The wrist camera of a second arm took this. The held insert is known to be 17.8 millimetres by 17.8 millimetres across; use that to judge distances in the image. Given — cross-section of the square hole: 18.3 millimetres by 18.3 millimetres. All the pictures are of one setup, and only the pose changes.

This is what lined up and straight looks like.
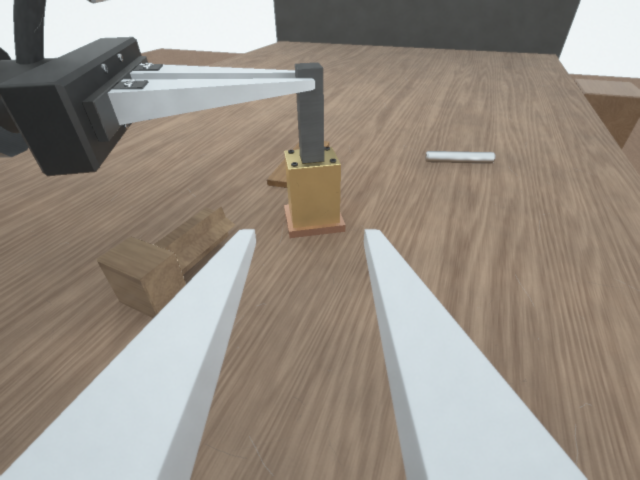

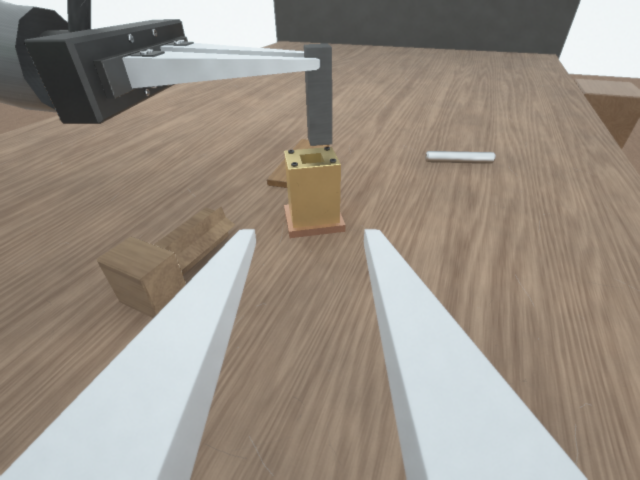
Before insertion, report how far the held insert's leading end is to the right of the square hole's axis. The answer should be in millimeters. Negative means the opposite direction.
7.0

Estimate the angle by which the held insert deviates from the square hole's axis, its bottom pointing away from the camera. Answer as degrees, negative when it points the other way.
-2

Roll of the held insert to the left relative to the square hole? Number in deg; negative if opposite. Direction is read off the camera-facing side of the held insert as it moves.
1

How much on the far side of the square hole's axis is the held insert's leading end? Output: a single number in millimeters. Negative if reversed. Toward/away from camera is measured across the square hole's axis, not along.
8.1
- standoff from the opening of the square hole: 10.8 mm

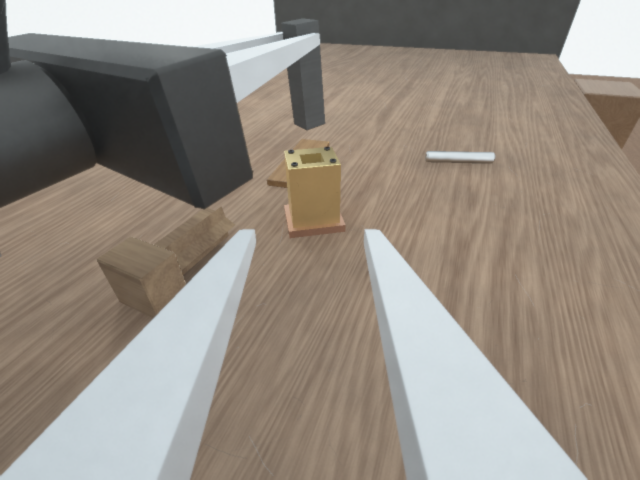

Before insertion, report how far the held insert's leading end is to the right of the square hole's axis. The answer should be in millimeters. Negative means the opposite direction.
-0.8

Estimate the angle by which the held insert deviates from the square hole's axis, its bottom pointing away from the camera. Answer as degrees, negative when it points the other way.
2

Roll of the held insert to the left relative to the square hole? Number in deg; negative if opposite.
-26

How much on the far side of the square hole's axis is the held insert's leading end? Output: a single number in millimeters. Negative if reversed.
5.0
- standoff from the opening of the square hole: 26.2 mm

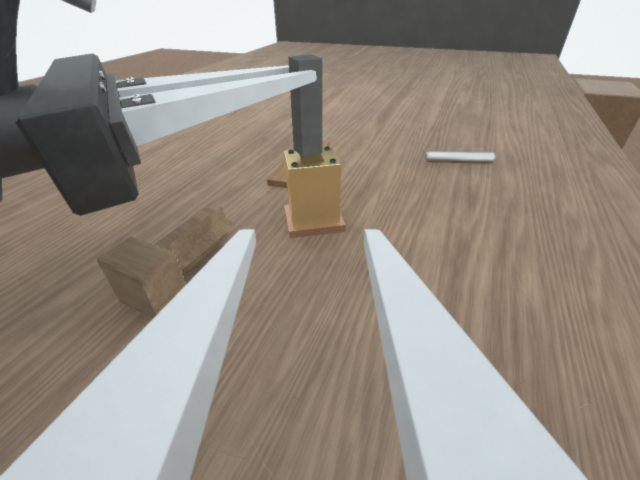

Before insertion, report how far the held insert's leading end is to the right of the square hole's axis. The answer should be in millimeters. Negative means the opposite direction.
-2.9

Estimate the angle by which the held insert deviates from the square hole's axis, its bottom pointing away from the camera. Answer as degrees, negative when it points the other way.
0

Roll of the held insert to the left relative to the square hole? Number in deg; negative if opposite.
-17

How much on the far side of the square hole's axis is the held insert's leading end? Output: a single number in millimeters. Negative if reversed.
2.1
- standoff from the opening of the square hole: 4.8 mm

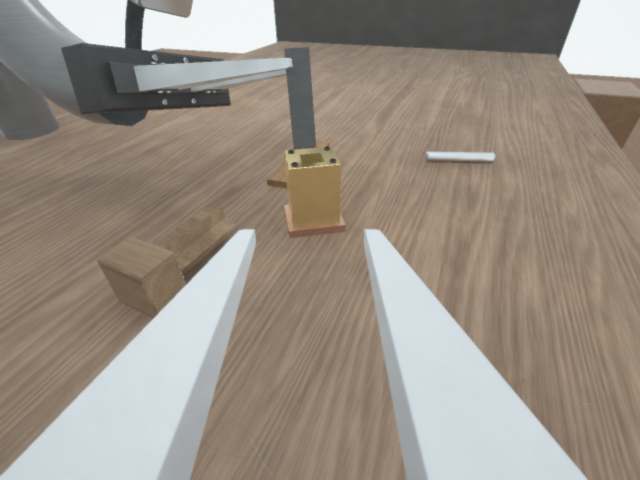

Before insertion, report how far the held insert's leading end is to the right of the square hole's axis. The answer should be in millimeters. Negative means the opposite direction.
-5.5

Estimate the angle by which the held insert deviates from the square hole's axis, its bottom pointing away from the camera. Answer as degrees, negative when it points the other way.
-16

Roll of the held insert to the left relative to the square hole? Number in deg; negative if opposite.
5

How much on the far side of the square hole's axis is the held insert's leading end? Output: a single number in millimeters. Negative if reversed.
-0.8
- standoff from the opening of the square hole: 10.0 mm

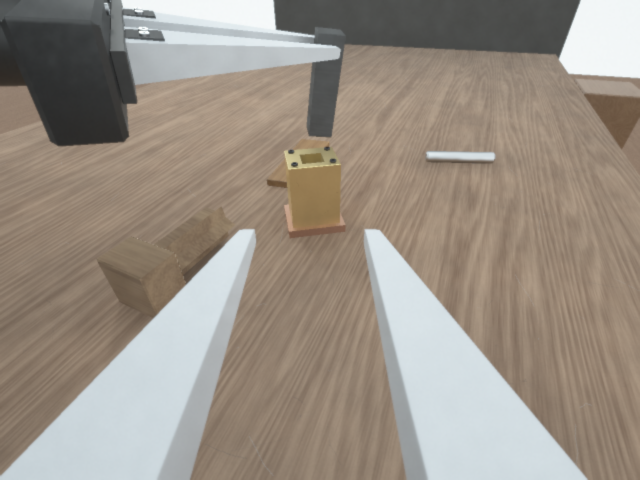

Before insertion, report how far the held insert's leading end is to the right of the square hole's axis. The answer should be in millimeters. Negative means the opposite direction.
6.1

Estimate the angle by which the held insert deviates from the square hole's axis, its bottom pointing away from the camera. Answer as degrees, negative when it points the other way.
3

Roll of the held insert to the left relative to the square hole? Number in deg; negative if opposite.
2

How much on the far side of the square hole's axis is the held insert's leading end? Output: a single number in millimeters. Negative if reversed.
0.4
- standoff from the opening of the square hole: 21.5 mm

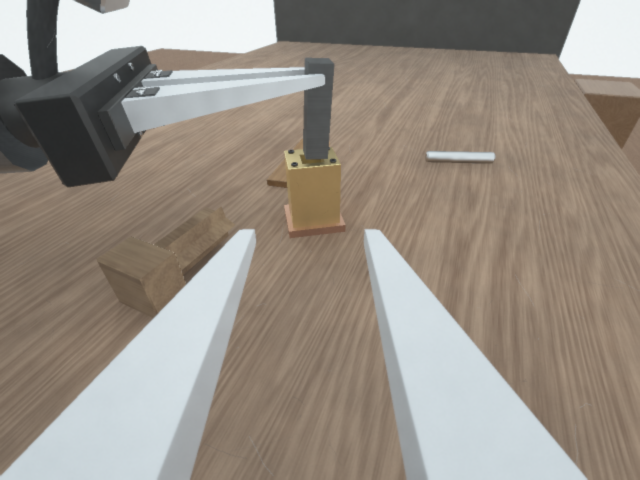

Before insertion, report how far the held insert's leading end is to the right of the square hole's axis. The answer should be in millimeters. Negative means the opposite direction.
2.8

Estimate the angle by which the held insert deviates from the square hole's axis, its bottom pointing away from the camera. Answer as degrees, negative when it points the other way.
0

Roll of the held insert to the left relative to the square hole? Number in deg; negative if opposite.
0

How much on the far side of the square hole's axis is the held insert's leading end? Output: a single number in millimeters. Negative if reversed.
-1.6
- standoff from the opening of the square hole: 3.6 mm

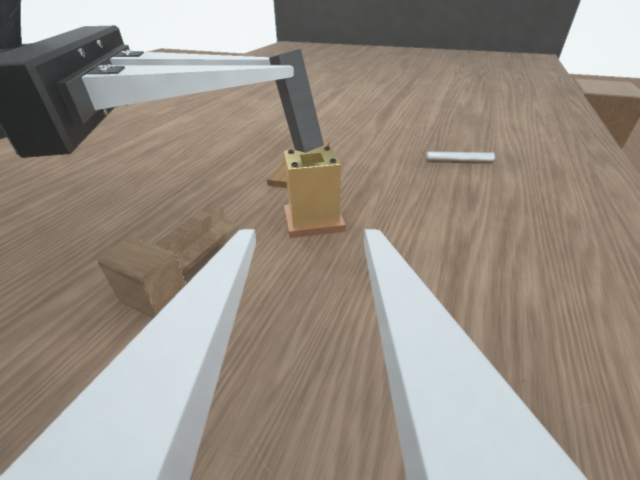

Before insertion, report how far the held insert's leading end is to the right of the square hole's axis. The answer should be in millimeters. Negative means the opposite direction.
-1.6

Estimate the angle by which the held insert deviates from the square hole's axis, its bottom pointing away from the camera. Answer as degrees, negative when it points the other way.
-9

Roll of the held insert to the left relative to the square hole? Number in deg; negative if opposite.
-22

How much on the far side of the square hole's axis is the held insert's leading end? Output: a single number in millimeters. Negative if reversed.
-0.3
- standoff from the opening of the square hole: 9.0 mm
